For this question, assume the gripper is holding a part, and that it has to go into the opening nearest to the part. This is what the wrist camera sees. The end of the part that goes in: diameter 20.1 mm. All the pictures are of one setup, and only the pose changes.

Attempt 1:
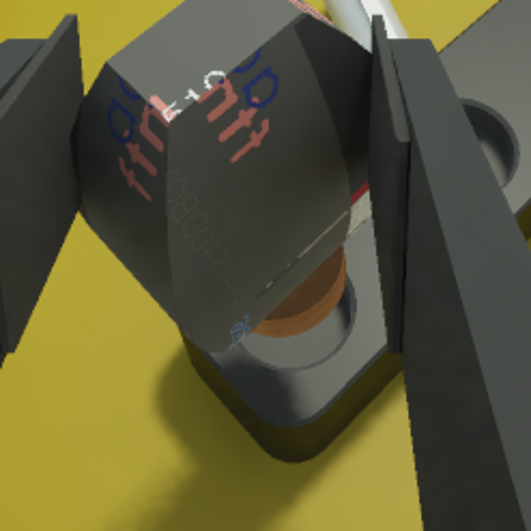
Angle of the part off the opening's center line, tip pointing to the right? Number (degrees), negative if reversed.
+5
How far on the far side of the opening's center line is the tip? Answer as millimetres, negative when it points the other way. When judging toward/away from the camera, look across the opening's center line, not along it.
-7
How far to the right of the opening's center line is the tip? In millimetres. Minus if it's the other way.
-1
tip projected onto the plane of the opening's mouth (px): (289, 342)
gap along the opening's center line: 30 mm

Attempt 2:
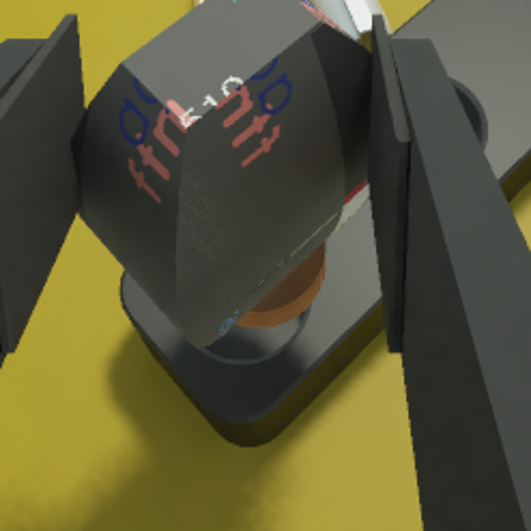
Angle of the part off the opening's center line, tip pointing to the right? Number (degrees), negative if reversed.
0
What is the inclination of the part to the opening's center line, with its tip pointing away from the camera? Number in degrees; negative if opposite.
-3
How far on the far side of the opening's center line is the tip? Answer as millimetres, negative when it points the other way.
-3
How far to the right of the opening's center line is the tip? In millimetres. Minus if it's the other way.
+4
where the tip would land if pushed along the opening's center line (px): (267, 307)
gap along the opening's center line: 21 mm

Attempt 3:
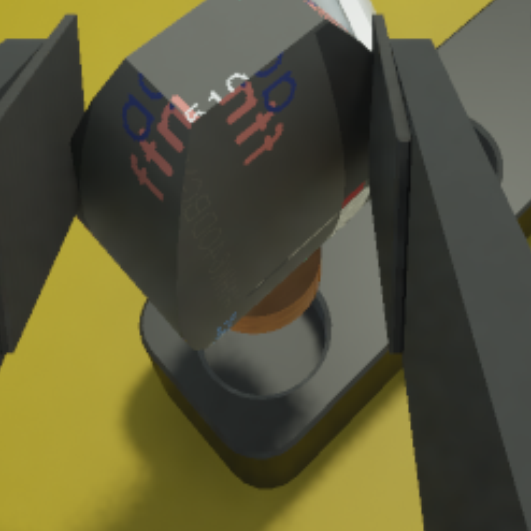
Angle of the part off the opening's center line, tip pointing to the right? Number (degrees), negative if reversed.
0
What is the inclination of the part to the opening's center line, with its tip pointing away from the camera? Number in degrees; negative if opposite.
0
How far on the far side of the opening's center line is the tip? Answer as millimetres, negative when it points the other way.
0
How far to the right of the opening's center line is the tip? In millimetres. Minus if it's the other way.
0
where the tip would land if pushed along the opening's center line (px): (263, 328)
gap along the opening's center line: 25 mm

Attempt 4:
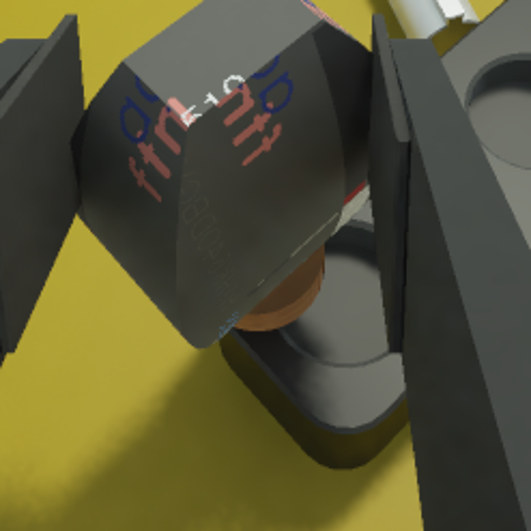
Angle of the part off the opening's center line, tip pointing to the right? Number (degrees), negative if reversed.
0
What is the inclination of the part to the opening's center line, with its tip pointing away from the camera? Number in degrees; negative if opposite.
0
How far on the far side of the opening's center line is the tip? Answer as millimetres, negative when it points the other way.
+2
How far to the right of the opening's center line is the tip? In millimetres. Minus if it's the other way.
-13
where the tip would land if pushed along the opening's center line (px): (262, 282)
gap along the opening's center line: 4 mm

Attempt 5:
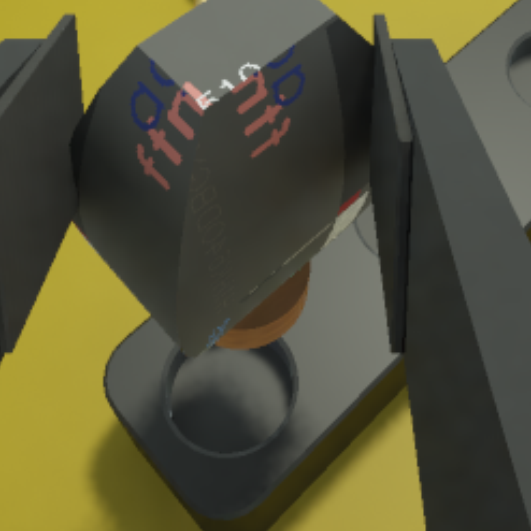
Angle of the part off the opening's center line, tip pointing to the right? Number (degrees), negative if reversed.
-3
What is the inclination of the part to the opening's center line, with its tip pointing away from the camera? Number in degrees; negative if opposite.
-2
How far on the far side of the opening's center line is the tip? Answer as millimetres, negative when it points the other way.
+4
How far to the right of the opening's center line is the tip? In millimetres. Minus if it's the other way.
+5
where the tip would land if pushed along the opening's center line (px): (251, 351)
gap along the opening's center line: 29 mm
